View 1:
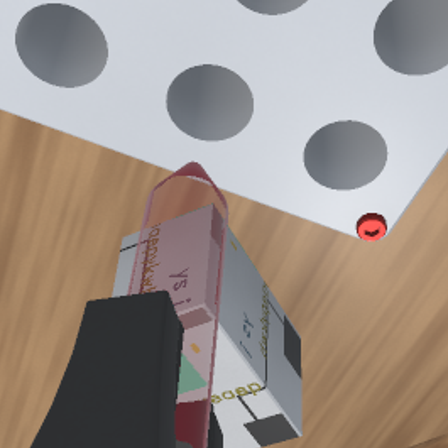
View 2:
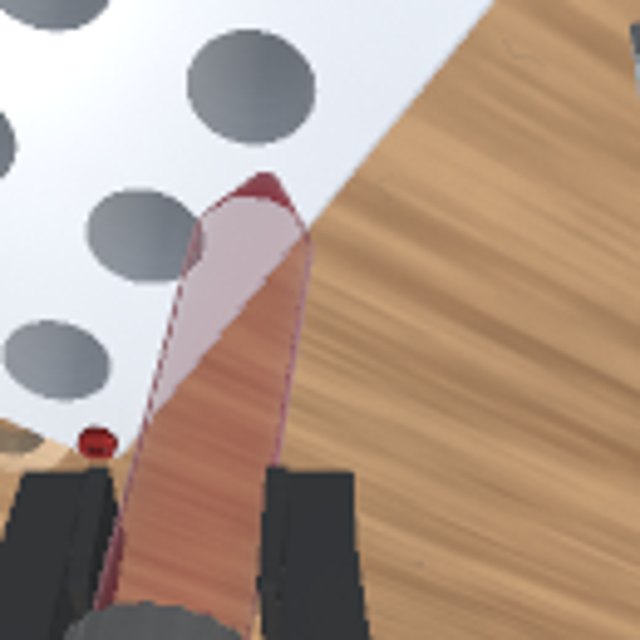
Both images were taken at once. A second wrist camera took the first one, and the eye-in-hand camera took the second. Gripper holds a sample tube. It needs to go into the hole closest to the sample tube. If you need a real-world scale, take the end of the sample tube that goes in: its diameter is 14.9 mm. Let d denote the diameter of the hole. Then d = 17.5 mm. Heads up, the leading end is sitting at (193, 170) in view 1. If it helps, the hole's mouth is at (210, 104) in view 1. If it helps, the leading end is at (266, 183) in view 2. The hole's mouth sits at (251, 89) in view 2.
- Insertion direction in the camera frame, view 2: [0.02, -0.74, 0.68]
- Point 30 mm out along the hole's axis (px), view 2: (235, 225)

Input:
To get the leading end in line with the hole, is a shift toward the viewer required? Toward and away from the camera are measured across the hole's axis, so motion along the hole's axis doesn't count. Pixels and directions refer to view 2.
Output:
Yes

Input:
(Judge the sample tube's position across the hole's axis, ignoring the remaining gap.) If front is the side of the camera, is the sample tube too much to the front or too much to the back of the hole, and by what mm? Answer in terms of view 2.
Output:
Too much to the back, 2 mm.
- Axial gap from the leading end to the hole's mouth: 17 mm
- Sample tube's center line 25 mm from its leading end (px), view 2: (238, 310)

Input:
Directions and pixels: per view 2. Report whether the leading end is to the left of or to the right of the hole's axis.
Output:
Right

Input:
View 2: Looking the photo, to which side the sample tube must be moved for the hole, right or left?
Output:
Left
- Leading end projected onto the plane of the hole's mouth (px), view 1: (199, 118)
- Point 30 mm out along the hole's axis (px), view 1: (200, 198)
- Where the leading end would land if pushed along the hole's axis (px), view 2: (273, 108)
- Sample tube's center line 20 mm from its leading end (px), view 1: (184, 233)

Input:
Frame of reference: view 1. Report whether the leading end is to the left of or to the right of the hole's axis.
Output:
Left
